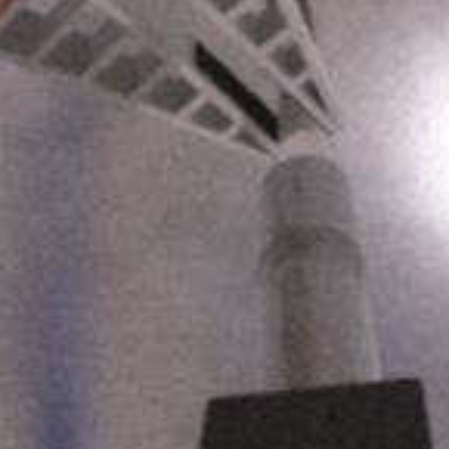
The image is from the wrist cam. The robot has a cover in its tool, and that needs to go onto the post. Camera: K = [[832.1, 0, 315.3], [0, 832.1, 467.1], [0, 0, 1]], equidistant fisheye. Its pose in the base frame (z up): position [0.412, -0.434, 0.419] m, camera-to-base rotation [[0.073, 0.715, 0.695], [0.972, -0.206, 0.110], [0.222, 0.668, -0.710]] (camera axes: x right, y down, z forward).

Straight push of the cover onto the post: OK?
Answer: Yes. It's lined up and straight, so push it straight on.
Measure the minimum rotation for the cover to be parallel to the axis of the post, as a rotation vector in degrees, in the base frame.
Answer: [0, 0, 0]
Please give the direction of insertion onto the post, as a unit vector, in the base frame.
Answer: [-0.10, 0.17, -0.98]
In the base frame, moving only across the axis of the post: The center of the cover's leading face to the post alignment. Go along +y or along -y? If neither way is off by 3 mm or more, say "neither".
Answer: neither
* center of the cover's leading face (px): (305, 196)
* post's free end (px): (300, 150)
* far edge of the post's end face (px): (302, 168)
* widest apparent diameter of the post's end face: 42 px
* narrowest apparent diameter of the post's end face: 36 px
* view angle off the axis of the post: 28°
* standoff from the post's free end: 18.7 mm
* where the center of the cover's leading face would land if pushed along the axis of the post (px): (300, 150)
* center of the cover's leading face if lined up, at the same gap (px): (305, 196)
